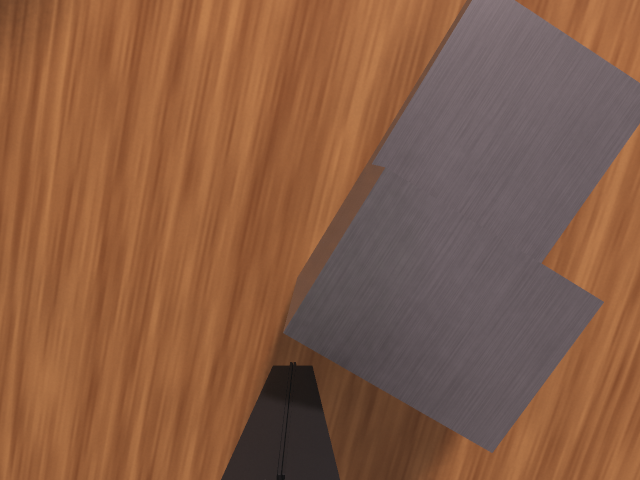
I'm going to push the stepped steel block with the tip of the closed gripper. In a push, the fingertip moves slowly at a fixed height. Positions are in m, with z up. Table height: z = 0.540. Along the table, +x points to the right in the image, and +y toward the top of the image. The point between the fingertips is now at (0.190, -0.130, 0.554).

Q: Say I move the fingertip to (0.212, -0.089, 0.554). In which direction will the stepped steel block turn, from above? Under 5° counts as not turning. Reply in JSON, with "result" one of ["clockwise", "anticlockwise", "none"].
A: {"result": "clockwise"}

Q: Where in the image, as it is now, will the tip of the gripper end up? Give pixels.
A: (378, 239)

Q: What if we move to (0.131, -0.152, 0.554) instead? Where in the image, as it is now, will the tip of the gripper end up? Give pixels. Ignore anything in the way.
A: (92, 454)
